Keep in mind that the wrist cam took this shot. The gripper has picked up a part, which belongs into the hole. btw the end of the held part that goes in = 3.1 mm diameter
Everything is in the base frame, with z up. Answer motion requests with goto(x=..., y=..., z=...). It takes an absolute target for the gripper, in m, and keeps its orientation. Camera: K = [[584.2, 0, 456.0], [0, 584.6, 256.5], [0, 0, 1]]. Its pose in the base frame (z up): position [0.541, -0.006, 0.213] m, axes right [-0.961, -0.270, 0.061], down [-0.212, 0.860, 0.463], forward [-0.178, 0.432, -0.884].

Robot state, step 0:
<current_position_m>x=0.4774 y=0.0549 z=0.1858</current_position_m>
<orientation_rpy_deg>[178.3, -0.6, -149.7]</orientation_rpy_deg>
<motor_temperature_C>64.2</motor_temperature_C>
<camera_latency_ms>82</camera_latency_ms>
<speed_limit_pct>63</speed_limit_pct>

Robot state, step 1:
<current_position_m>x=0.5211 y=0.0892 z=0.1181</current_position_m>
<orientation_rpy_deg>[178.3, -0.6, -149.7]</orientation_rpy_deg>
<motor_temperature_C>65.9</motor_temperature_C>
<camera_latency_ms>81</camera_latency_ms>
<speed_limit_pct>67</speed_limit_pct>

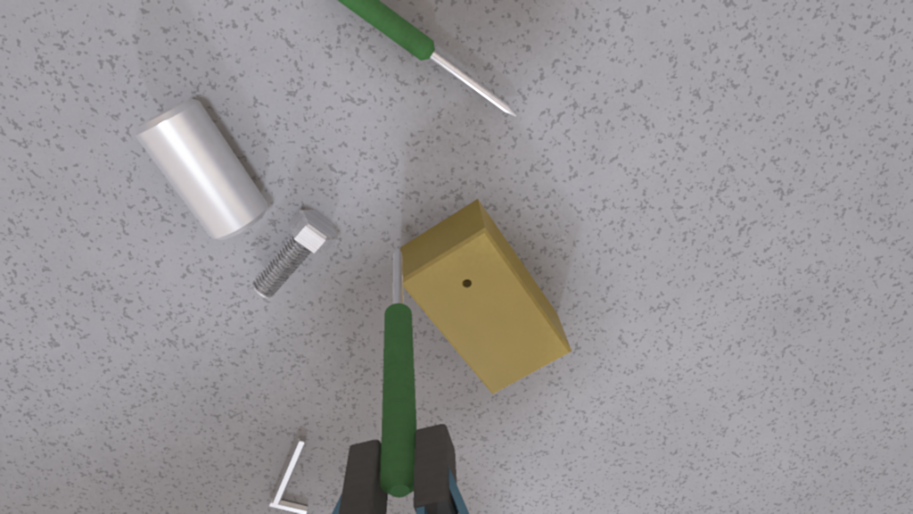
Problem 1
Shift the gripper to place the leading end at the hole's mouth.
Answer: goto(x=0.4930, y=0.0990, z=0.1145)

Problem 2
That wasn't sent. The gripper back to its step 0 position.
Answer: goto(x=0.4774, y=0.0549, z=0.1858)
